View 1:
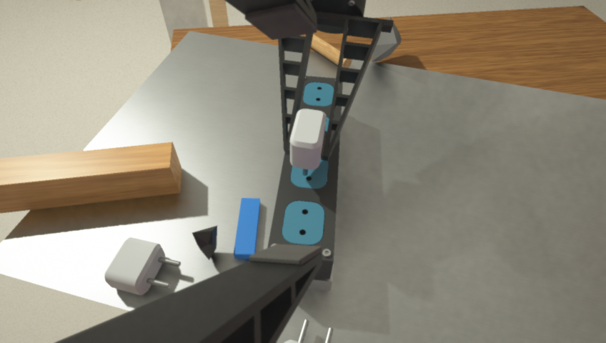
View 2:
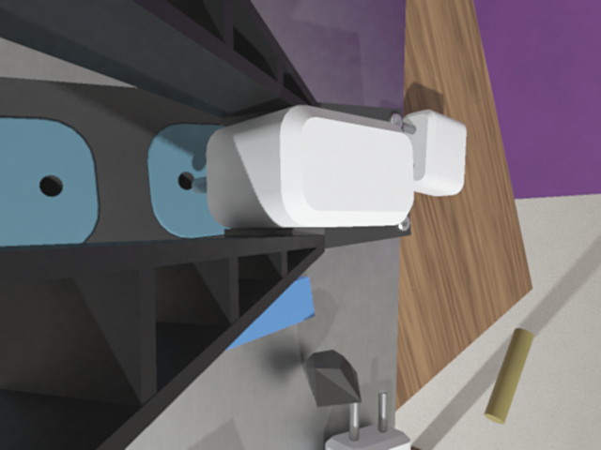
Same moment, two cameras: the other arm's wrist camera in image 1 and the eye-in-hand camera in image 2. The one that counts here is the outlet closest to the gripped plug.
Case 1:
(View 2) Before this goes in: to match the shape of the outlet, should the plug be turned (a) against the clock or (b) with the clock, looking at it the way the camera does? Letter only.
a
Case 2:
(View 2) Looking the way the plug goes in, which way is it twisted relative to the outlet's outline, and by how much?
Clockwise, 5°
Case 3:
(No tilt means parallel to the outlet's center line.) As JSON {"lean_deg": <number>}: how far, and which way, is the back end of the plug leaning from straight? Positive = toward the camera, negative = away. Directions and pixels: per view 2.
{"lean_deg": -4}
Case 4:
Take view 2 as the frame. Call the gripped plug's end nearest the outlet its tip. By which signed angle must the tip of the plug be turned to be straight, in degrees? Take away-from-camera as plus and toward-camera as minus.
+4°
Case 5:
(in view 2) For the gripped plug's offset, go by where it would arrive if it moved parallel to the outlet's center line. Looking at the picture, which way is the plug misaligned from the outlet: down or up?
Down
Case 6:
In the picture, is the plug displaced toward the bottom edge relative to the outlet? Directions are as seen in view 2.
Yes
